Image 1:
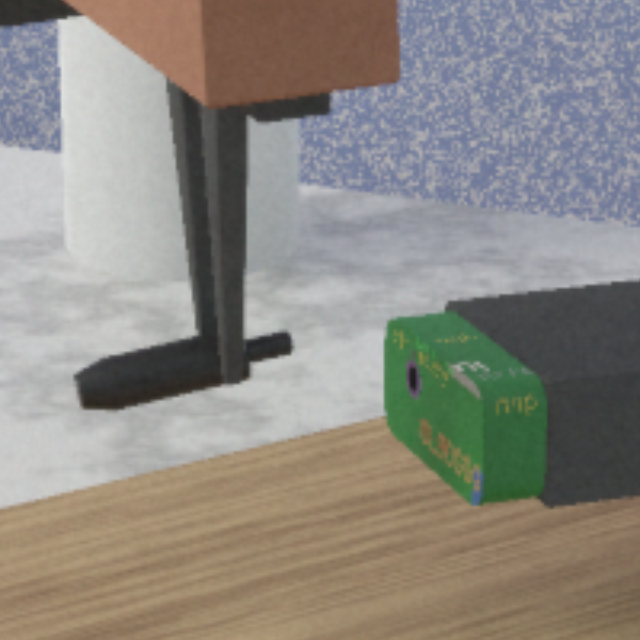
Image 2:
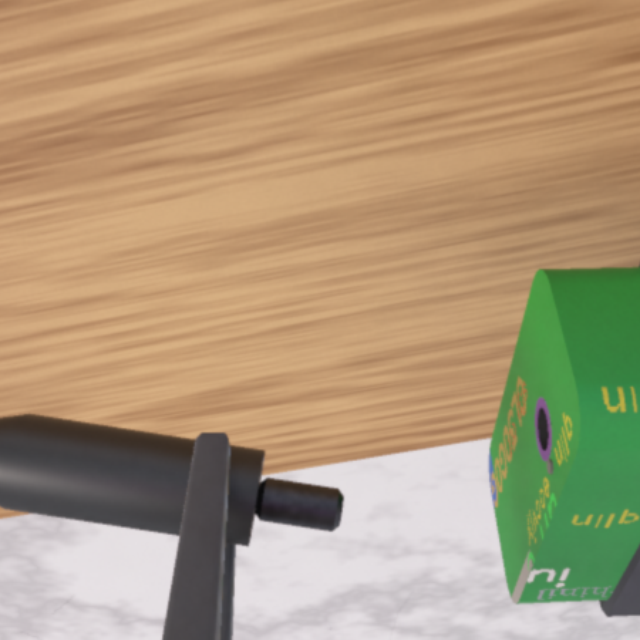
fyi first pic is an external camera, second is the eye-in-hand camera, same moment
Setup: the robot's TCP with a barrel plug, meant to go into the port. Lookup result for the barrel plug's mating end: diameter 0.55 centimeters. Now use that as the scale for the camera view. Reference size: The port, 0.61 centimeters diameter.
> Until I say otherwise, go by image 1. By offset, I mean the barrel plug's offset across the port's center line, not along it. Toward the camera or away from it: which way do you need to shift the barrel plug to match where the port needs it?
Away
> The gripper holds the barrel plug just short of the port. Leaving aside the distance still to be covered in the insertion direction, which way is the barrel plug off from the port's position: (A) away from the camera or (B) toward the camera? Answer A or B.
B
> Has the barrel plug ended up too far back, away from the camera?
No
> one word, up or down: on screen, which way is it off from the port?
up
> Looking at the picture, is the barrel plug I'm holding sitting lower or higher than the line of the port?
higher
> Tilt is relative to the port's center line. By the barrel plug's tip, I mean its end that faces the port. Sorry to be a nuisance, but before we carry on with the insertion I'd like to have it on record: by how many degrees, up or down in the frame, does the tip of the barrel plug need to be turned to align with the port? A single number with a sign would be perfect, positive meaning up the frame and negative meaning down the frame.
-6.3°
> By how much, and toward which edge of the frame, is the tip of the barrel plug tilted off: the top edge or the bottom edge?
6.3° toward the top edge
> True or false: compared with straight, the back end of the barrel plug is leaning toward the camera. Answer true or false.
false
